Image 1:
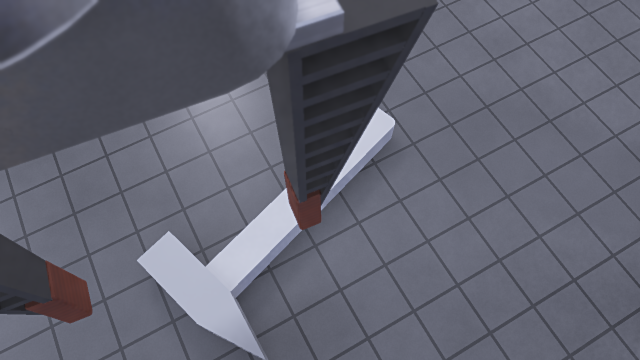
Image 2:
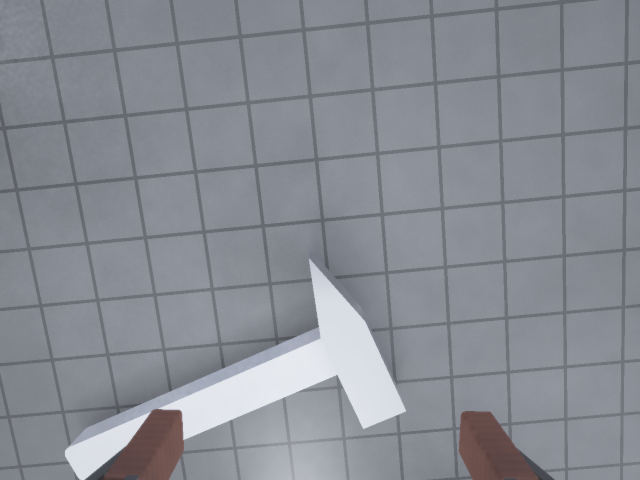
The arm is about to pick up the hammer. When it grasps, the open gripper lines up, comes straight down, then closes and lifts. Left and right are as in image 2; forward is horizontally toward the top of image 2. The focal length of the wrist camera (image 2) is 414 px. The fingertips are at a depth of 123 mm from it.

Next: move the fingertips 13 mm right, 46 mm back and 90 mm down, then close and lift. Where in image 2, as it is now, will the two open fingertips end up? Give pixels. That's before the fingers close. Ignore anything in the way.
[267, 408] and [423, 409]

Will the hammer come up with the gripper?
No.

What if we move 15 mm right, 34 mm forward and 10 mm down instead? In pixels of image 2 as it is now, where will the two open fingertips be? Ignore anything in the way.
[235, 310] and [502, 312]

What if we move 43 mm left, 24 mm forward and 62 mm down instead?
[130, 294] and [316, 295]

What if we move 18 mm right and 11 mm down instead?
[250, 410] and [504, 412]
